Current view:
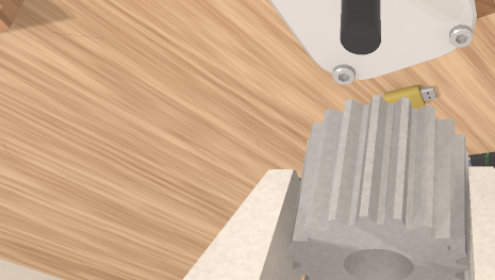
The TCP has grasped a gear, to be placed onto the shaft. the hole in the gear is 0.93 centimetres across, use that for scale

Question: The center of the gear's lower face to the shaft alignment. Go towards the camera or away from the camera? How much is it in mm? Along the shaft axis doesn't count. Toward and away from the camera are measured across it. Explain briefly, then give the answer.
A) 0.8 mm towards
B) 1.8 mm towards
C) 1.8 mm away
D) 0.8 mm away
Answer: Leading end at x=388, y=151, shaft at x=360, y=39
Gap along the axis ≈ 26.2 mm
Pushed straight on, it lands at x=385, y=36
Its miss has a component of 3.5 px towards the camera
Scale that way ≈ 4.45 px/mm
Offset = 3.5 / 4.45 = 0.8 mm
Answer: D
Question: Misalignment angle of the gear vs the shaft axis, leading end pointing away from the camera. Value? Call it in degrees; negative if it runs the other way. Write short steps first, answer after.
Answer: If it were straight, the gear would be seen about 51° from end-on
It's seen about 51° from end-on
Its tail end leans 51 - 51 = 0°
Answer: 0
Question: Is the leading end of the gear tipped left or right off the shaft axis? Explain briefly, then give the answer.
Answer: Leading end at x=388, y=151
10 mm back along its center line: x=383, y=206
If it were straight, that would be at x=389, y=206
The difference has a component of 6.0 px left
At about 7.03 px/mm, that's 6.0 / 7.03 = 0.9 mm
Its tail end leans asin(0.9 / 10) = 5° that way, so its leading end points right
Answer: right
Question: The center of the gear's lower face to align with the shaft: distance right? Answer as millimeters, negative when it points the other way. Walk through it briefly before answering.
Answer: Leading end at x=388, y=151, shaft at x=360, y=39
Gap along the axis ≈ 26.2 mm
Pushed straight on, it lands at x=385, y=36
Its miss has a component of 25.1 px right
Scale that way ≈ 5.69 px/mm
Offset = 25.1 / 5.69 = 4.4 mm
Answer: -4.4
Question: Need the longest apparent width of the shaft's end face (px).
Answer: 41
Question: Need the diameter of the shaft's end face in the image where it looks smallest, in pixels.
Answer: 32
